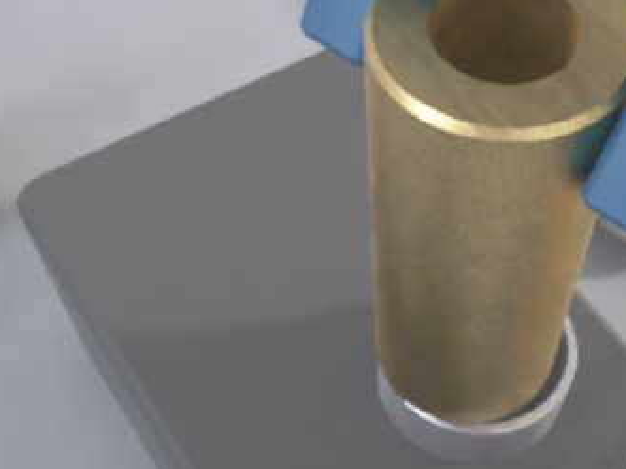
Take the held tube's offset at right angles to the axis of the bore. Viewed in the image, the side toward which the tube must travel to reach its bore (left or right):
Right
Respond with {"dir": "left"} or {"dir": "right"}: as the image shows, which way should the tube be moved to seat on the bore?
{"dir": "right"}
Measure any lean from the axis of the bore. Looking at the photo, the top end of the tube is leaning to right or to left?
left
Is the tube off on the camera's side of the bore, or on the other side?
the camera's side
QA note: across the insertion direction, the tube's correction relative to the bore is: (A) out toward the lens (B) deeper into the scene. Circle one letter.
B
